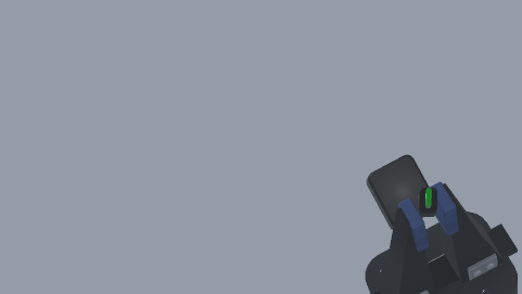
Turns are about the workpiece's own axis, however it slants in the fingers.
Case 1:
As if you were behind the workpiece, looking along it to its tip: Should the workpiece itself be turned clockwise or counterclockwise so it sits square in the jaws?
Clockwise

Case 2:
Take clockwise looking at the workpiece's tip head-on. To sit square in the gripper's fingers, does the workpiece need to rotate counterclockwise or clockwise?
Counterclockwise

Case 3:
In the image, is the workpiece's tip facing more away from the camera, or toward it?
Toward

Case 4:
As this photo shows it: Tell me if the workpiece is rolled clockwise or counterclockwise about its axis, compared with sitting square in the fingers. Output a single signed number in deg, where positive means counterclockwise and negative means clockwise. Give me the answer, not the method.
-30

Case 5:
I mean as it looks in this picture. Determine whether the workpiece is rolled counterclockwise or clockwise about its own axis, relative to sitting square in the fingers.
Clockwise
